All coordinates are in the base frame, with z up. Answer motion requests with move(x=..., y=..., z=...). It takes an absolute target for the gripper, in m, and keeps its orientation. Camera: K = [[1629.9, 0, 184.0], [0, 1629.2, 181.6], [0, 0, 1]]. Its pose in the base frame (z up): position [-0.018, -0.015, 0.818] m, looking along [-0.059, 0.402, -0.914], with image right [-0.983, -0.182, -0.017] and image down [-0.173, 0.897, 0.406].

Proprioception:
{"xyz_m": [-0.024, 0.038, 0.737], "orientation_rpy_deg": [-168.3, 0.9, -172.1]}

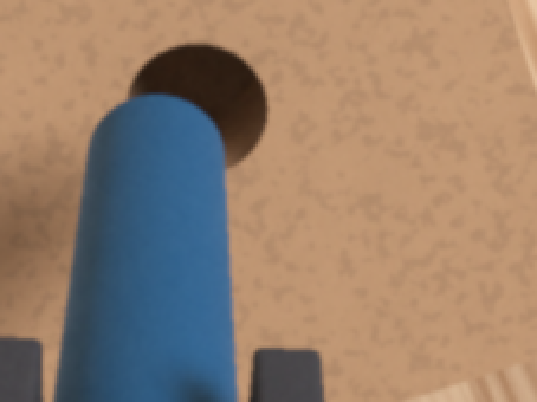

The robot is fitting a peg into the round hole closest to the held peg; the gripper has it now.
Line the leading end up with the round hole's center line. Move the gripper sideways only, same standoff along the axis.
move(x=-0.027, y=0.037, z=0.737)
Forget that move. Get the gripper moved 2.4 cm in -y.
move(x=-0.024, y=0.014, z=0.737)
